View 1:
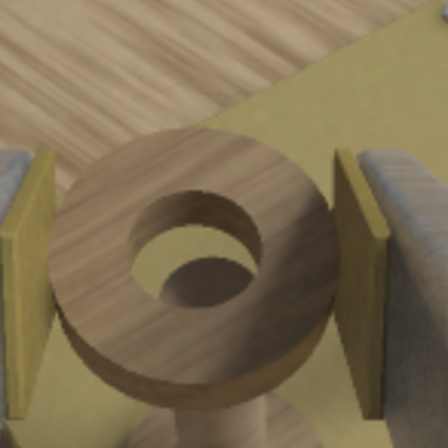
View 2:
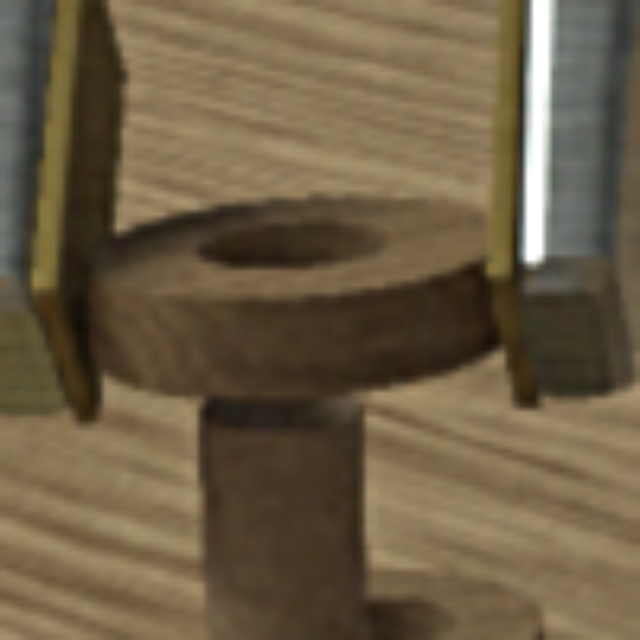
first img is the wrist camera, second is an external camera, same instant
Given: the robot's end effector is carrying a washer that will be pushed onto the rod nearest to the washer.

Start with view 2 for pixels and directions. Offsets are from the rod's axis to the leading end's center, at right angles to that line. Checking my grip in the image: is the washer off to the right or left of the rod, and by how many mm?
Right, 1.5 mm
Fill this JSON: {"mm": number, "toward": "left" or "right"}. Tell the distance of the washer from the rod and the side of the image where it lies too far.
{"mm": 1.5, "toward": "right"}
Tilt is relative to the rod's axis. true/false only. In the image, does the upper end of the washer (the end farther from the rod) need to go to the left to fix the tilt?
false
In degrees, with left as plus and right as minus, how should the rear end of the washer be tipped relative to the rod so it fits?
-2°
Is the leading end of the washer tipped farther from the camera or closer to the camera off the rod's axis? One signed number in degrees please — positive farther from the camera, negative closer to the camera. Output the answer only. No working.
-2
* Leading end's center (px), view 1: (194, 281)
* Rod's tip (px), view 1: (211, 302)
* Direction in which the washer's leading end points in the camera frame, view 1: [0.00, 0.51, 0.86]
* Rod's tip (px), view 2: (280, 408)
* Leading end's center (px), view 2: (302, 346)
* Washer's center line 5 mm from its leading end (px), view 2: (296, 270)
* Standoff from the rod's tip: 4.2 mm
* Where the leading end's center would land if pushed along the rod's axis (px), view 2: (303, 408)
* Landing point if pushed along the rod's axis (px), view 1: (196, 302)
